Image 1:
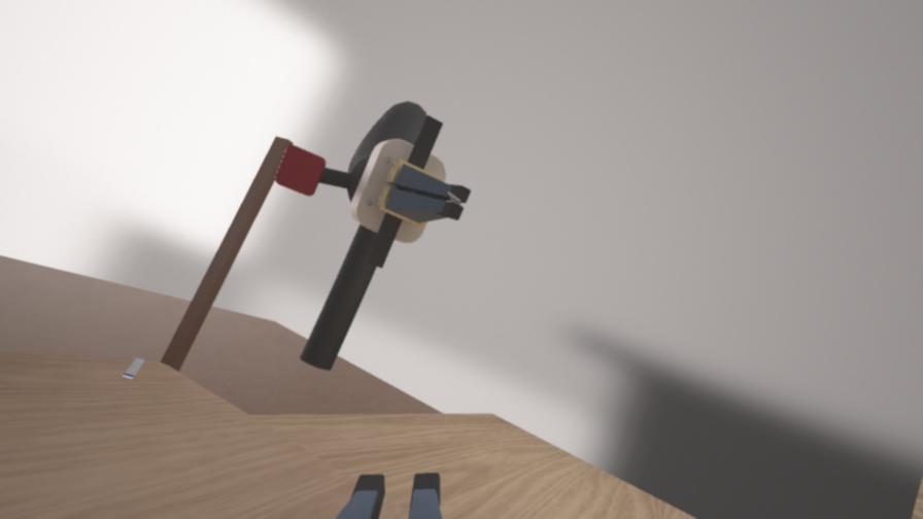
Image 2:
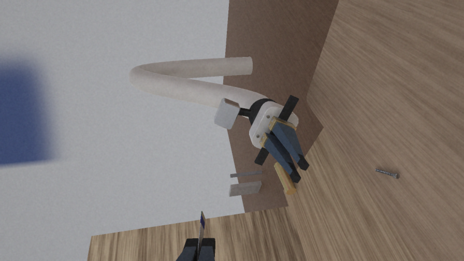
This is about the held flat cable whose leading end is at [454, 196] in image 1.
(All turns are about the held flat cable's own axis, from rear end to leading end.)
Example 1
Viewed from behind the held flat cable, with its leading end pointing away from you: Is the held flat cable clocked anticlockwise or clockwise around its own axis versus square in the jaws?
Anticlockwise
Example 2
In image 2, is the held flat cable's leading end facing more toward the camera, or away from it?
Away
